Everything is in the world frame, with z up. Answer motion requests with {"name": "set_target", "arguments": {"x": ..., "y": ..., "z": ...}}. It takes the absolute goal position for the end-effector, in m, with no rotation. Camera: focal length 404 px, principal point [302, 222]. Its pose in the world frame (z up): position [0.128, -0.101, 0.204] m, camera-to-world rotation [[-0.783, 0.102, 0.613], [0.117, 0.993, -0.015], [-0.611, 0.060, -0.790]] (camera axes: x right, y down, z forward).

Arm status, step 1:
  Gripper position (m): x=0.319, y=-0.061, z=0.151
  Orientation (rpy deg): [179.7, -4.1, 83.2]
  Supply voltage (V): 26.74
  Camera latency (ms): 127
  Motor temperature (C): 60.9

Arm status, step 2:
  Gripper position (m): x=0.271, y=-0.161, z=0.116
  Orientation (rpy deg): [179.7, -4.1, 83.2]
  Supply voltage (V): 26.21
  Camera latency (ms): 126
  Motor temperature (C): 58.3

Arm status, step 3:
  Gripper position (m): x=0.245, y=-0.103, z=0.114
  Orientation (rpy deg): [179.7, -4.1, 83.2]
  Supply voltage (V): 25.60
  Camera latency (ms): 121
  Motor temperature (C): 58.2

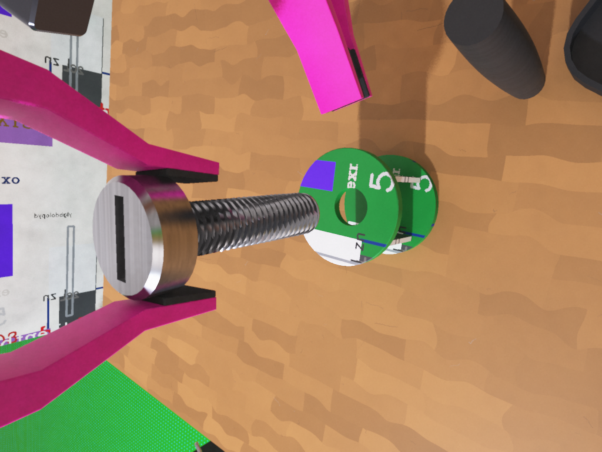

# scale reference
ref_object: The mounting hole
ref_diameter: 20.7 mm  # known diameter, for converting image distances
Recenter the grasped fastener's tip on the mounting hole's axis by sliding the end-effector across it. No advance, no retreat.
{"name": "set_target", "arguments": {"x": 0.242, "y": -0.104, "z": 0.114}}
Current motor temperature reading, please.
58.2 C
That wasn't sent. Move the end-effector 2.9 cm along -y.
{"name": "set_target", "arguments": {"x": 0.245, "y": -0.132, "z": 0.114}}
